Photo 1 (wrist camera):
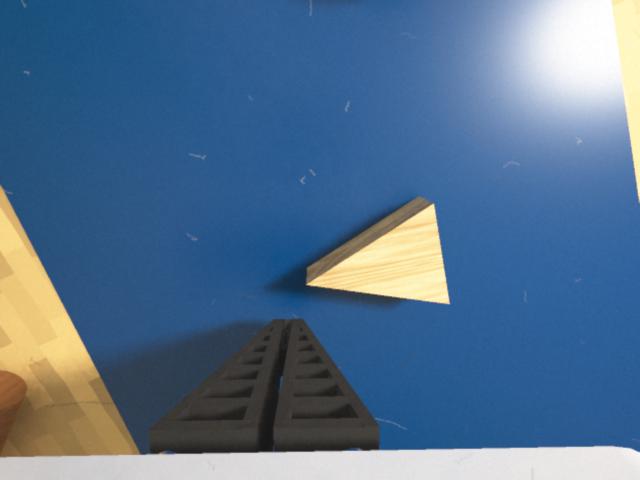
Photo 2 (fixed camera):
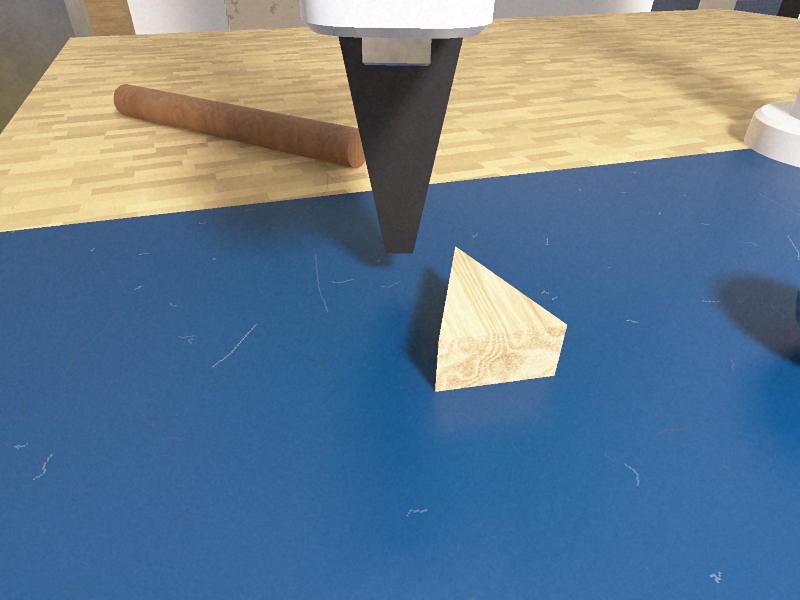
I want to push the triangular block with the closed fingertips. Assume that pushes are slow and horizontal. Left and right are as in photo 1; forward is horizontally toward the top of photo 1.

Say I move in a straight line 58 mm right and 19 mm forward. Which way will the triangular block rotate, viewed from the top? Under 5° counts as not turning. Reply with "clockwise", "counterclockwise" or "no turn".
counterclockwise

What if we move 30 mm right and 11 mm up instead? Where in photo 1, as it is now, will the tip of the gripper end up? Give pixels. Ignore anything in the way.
[370, 344]

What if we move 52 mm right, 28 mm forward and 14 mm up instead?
[440, 271]

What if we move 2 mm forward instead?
[288, 326]

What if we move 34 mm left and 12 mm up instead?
[189, 347]
